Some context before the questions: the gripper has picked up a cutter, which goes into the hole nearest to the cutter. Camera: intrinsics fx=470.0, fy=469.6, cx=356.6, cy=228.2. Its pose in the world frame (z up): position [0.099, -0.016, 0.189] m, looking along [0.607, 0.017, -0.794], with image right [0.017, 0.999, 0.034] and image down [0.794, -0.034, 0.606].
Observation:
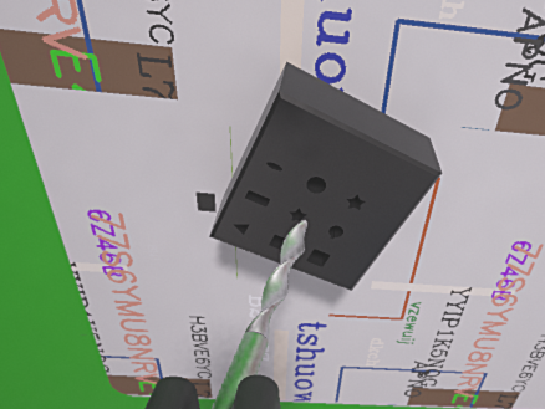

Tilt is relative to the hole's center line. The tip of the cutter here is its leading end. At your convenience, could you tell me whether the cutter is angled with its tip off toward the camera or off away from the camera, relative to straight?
Toward

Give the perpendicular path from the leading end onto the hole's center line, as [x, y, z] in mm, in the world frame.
[-0.1, 3.5, 0.0]

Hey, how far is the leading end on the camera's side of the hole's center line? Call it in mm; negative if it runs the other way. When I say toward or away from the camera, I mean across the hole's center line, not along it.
-0.6

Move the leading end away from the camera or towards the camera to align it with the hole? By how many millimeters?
towards, 0.6 mm

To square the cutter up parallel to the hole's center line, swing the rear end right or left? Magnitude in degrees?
right, 12°

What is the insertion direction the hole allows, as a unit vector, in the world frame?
[0.00, 0.00, -1.00]

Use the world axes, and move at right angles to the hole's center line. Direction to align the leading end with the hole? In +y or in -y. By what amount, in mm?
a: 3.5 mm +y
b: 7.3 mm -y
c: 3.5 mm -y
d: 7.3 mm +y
a

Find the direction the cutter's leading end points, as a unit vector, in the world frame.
[-0.11, 0.23, -0.97]
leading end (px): (302,226)
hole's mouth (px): (316,185)
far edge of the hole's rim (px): (315,193)
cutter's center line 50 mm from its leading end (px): (241,373)
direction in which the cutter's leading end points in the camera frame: [0.20, -0.68, 0.70]
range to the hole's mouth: 16.4 cm
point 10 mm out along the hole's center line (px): (315,201)
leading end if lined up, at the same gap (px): (313,226)
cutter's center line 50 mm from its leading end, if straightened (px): (288,362)
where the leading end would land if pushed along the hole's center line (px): (306,185)
